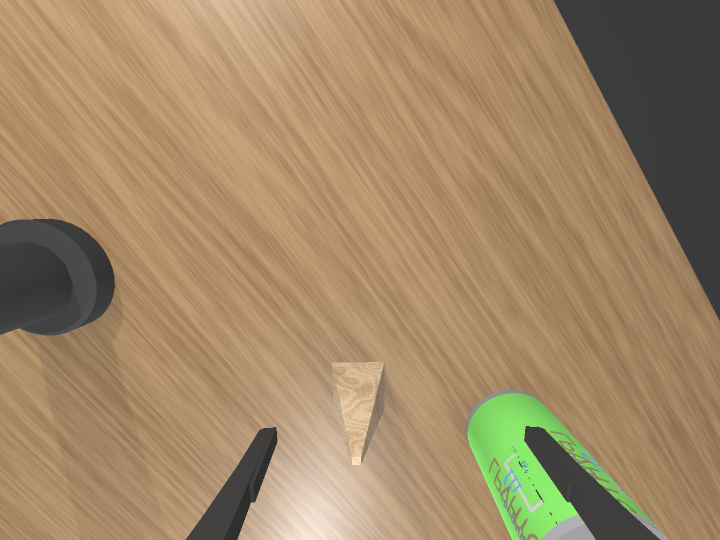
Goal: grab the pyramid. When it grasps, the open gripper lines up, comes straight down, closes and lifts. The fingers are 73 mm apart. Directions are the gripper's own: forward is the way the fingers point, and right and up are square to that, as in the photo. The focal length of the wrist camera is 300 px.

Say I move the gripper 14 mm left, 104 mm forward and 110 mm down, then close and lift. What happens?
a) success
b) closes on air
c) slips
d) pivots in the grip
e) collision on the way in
b

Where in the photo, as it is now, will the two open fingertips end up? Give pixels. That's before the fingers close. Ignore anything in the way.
(309, 462) and (412, 461)

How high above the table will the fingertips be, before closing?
54 mm

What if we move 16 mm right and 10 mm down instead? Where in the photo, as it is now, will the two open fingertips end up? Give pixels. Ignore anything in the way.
(330, 461) and (573, 460)

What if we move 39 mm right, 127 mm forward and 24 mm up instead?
(382, 269) and (488, 267)

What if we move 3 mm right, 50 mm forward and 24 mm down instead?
(316, 400) and (470, 399)

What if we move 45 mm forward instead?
(305, 359) and (470, 357)

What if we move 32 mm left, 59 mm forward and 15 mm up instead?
(244, 317) and (395, 315)

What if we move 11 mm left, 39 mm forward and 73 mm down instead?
(288, 507) and (443, 507)

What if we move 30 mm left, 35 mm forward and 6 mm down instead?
(229, 384) and (404, 383)

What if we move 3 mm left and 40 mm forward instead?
(295, 365) and (467, 364)
